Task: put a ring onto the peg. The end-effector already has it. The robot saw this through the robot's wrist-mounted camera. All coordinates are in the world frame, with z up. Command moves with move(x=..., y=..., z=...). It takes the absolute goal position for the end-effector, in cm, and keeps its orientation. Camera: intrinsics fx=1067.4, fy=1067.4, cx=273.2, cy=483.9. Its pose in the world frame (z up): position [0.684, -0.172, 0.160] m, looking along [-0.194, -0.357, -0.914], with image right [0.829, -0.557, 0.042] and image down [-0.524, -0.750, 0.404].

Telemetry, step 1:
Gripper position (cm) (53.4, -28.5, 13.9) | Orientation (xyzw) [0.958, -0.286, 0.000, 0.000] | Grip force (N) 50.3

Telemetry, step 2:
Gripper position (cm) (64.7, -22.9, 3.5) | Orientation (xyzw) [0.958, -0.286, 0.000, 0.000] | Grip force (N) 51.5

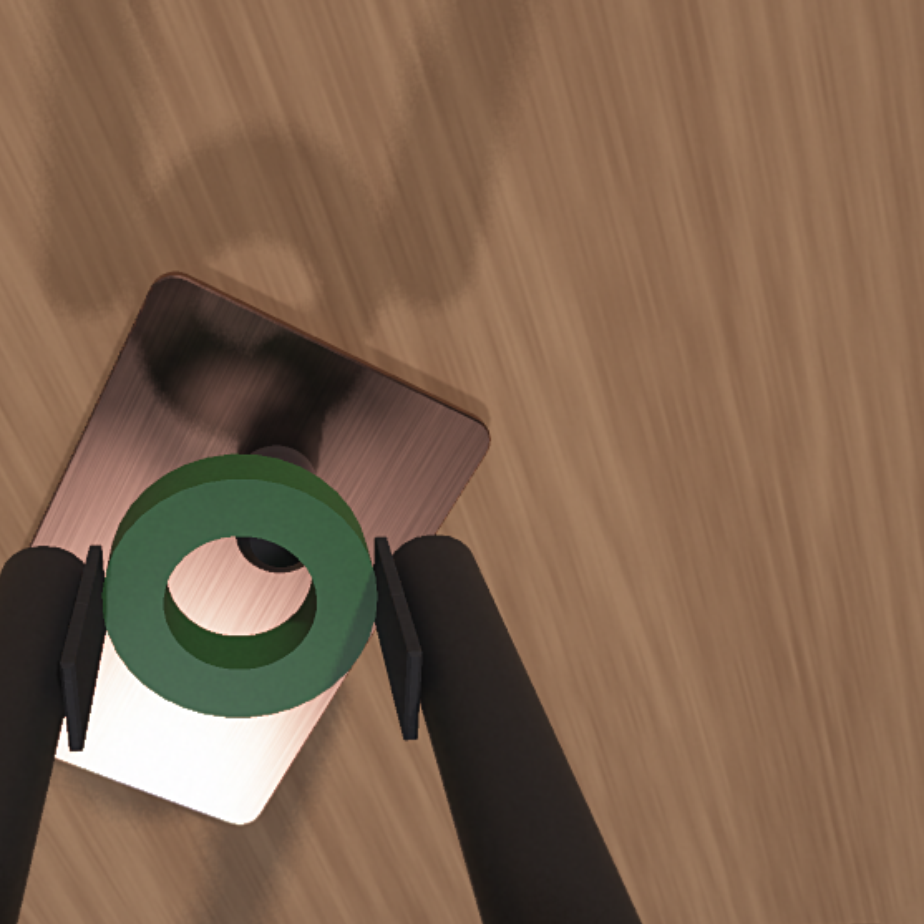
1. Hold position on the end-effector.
move(x=64.7, y=-22.9, z=3.5)
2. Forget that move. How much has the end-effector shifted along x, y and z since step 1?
(11.3, 5.6, -10.4)
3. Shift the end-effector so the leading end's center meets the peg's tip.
move(x=65.3, y=-23.1, z=2.8)
